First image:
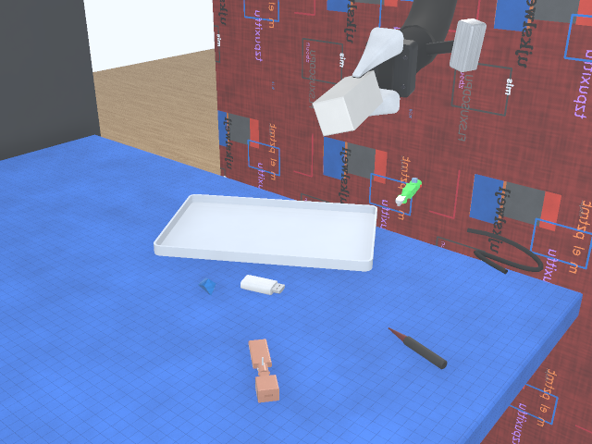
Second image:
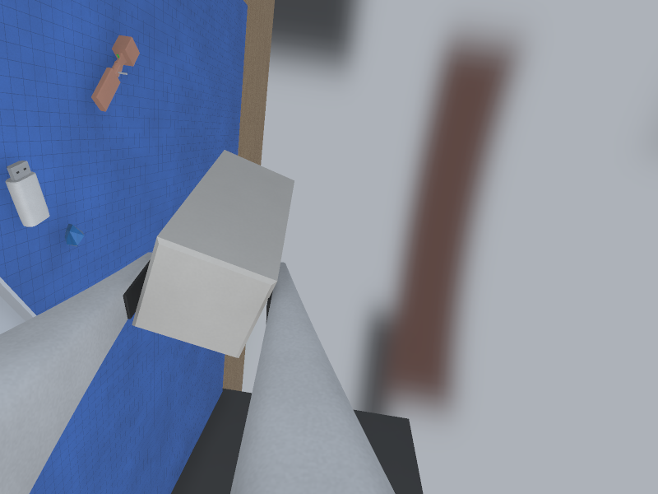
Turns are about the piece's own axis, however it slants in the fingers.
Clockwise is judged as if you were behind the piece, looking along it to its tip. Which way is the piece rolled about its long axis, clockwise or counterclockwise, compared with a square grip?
Clockwise
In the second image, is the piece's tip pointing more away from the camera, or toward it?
Away
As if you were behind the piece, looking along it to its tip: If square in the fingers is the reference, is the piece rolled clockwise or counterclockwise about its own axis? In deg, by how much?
19.9° clockwise
